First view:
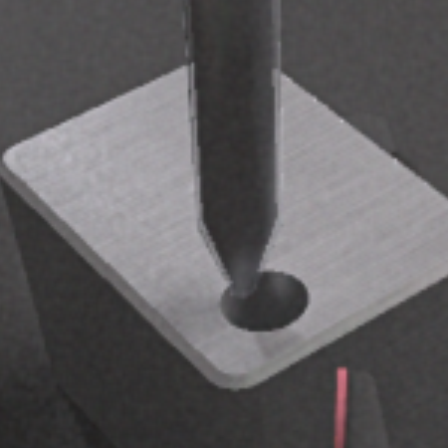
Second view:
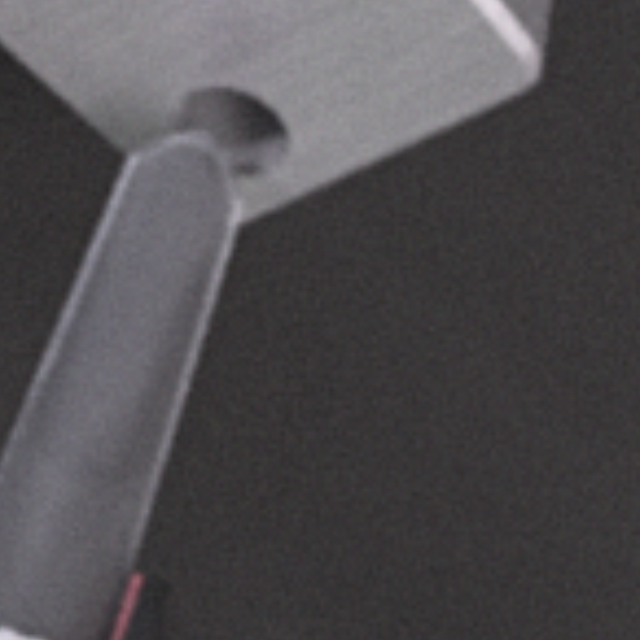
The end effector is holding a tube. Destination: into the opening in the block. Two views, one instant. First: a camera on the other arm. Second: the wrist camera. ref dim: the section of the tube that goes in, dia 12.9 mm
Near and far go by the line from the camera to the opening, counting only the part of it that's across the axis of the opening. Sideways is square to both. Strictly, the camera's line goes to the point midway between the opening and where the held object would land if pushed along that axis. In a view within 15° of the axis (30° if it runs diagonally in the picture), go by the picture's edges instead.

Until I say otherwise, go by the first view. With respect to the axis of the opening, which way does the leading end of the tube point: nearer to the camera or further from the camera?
nearer
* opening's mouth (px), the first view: (264, 300)
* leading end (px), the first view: (242, 292)
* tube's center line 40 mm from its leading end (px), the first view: (232, 32)
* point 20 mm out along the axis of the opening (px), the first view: (250, 196)
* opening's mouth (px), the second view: (231, 133)
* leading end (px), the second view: (200, 142)
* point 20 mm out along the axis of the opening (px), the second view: (193, 260)
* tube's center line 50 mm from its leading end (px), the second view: (104, 408)
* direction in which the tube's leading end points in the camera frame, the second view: [0.00, -0.70, 0.71]
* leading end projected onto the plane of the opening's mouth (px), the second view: (204, 130)
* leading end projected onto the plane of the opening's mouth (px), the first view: (244, 302)
